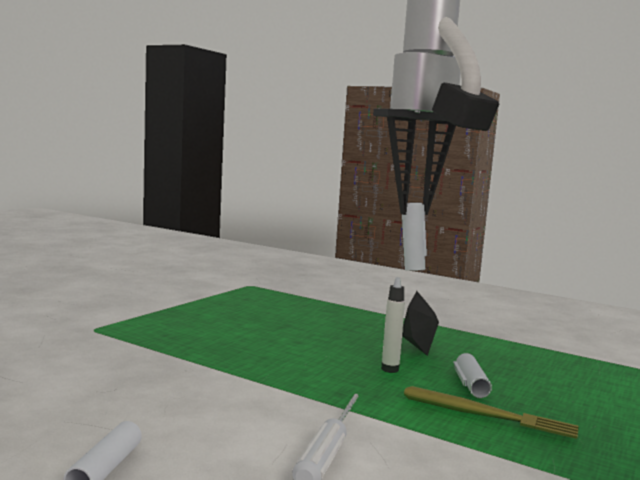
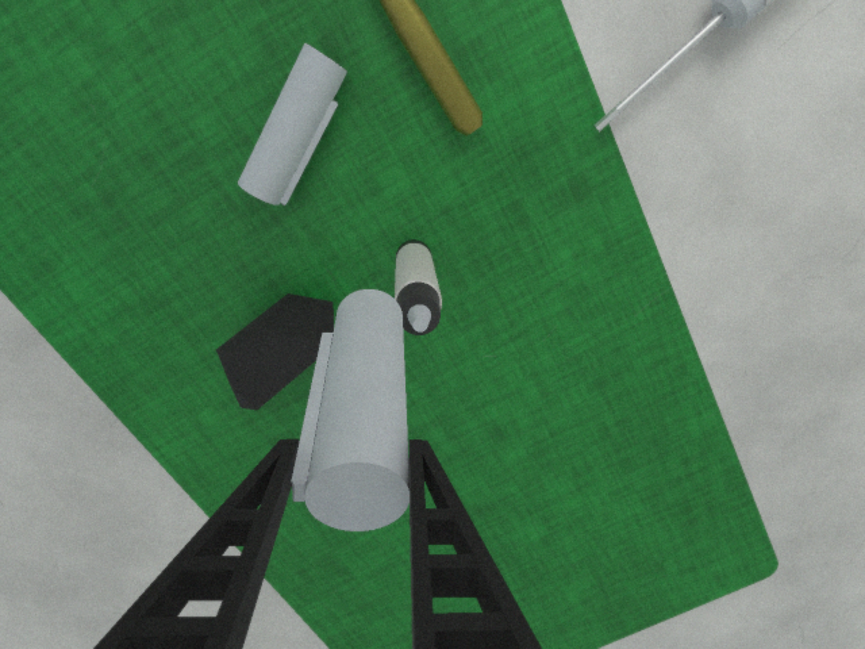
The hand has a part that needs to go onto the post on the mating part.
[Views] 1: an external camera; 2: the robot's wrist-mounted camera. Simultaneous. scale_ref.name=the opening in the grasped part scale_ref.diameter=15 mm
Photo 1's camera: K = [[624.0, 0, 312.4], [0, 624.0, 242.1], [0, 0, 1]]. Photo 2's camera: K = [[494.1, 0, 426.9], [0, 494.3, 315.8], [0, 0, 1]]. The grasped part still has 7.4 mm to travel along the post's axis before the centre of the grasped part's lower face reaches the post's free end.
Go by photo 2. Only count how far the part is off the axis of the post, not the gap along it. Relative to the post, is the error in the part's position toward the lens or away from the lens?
Toward the lens
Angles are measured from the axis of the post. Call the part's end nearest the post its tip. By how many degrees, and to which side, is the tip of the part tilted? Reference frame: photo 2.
2° to the left
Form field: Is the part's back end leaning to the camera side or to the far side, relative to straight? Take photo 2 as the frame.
The back end leans 11° to the far side.
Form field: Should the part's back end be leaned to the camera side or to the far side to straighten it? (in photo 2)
The back end should be leaned 11° to the camera side.
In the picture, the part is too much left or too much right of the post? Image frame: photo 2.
Too much left
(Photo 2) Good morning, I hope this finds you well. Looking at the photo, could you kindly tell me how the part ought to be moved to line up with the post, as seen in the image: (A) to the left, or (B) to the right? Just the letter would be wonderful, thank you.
B
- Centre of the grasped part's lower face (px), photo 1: (415, 269)
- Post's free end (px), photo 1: (398, 277)
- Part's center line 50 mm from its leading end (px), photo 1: (412, 211)
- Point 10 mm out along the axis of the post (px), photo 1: (399, 266)
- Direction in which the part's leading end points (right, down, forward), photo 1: [0.05, 1.00, 0.00]
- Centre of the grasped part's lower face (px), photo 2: (369, 317)
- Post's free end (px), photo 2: (420, 325)
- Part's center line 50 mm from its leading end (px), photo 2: (360, 465)
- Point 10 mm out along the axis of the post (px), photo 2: (421, 338)
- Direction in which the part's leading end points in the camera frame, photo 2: [-0.06, -0.52, 0.85]
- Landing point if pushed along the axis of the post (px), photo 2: (371, 308)
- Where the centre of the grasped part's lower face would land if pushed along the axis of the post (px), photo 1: (414, 278)
